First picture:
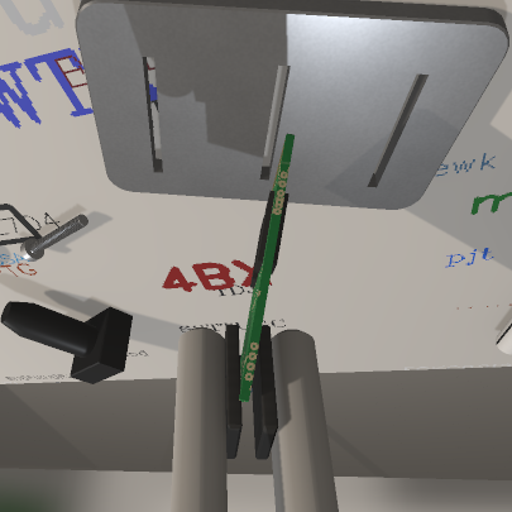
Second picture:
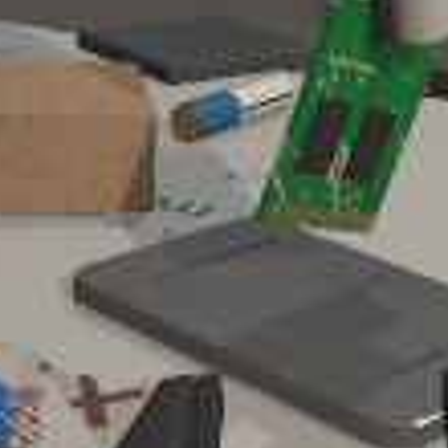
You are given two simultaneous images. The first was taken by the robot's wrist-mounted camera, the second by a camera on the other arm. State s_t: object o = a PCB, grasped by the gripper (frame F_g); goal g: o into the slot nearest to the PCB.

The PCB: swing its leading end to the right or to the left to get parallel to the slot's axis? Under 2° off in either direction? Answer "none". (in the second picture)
right

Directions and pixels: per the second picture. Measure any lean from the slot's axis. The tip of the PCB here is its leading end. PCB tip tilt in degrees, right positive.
-16

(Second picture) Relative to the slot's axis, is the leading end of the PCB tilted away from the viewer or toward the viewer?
toward

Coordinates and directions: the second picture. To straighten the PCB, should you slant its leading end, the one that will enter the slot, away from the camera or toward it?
away

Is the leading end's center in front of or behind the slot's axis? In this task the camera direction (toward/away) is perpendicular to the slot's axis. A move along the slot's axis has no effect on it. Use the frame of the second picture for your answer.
in front

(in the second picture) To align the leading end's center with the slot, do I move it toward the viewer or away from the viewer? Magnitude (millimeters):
0.9 mm away
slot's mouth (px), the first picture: (273, 129)
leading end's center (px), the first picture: (280, 172)
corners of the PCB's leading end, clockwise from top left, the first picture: (286, 132), (295, 134), (275, 202), (268, 201)
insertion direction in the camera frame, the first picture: [0.08, -0.88, 0.46]
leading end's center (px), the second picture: (314, 226)
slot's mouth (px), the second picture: (323, 301)
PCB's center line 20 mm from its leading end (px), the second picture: (353, 124)
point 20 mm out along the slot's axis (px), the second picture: (330, 201)
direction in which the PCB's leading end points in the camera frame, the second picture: [-0.35, 0.92, 0.19]
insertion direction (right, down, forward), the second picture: [-0.07, 0.93, 0.36]
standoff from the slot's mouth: 15.1 mm
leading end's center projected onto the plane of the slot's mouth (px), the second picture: (309, 302)
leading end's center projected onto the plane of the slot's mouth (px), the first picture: (280, 122)

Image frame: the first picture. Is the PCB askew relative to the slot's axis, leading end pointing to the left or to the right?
right

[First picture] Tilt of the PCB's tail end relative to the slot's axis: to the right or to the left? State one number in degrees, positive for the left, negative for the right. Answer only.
8

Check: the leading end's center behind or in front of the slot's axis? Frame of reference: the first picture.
in front

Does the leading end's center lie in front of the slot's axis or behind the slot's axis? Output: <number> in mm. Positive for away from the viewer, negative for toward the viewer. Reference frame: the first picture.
-2.2
